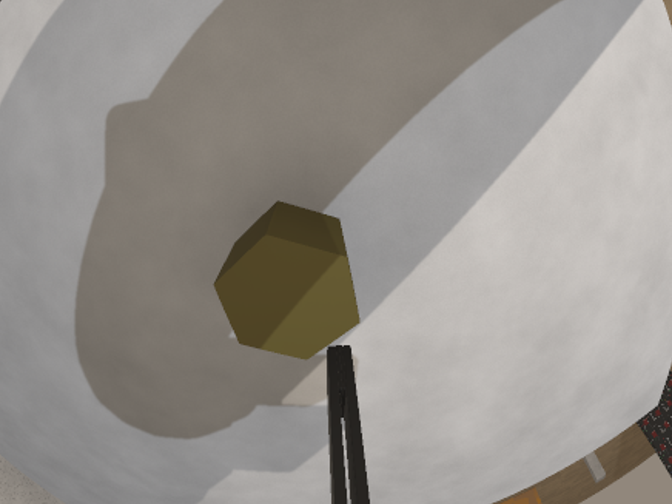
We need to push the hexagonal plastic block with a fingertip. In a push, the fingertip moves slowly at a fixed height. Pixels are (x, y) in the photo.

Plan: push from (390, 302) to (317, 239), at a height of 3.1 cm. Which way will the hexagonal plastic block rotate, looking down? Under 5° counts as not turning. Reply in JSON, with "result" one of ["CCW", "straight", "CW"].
{"result": "CCW"}
